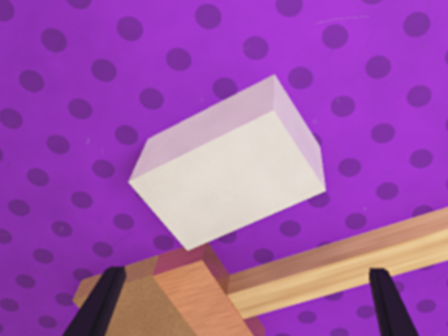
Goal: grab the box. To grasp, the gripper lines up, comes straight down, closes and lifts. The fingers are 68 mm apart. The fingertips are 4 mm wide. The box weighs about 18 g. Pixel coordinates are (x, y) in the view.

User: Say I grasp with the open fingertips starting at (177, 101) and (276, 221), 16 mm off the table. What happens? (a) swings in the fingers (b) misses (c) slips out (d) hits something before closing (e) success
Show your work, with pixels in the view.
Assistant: Way in: clear.
The fingers overlap it by 13 mm from their tips.
Width at the pads: 38 mm
Once gripped, the pads press on it head-on.
Weight: about 18 g
Center of mass: (230, 163), 1 mm horizontally from the middle of where it's gripped
The pads can hold that.
Answer: e
